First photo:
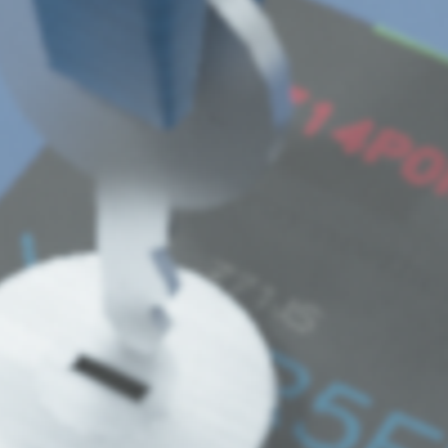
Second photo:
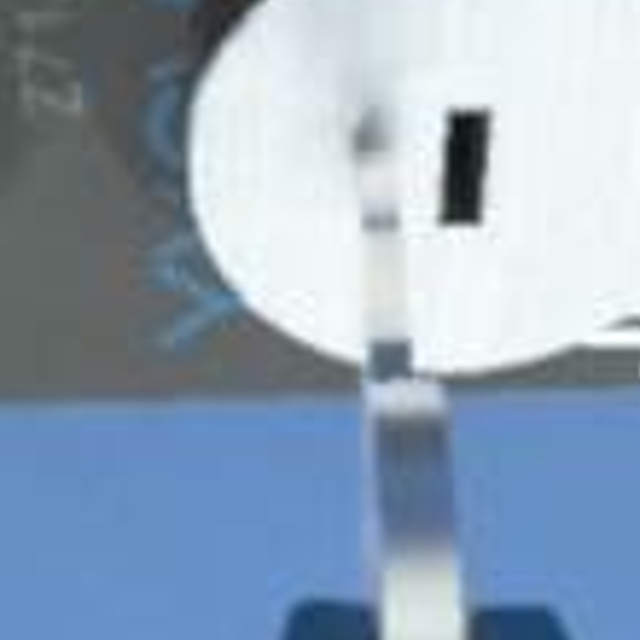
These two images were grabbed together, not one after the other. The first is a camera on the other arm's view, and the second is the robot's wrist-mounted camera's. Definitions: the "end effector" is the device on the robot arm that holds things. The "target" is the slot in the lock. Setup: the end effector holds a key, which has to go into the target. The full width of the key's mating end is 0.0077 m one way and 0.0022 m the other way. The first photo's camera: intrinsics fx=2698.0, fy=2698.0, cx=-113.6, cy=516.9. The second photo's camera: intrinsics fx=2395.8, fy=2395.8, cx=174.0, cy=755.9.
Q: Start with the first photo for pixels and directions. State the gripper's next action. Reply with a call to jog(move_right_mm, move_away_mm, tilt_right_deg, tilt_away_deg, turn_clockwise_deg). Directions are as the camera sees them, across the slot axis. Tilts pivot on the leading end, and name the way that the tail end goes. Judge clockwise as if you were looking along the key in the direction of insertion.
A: jog(-2.9, -4.1, 4, -3, 2)
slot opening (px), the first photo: (109, 378)
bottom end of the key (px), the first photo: (143, 342)
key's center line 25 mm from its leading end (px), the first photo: (139, 148)
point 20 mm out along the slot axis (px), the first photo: (119, 236)
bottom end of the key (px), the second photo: (375, 168)
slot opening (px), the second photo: (464, 168)
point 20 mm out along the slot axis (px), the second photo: (498, 420)
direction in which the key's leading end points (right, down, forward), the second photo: [0.00, -0.84, 0.55]
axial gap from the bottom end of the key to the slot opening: 1 mm
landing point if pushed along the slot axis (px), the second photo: (375, 160)
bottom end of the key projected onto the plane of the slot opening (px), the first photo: (142, 346)

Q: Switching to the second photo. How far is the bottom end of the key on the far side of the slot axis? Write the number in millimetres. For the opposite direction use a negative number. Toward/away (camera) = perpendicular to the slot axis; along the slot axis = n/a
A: -1

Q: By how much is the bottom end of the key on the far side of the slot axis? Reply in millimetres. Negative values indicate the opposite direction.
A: -1
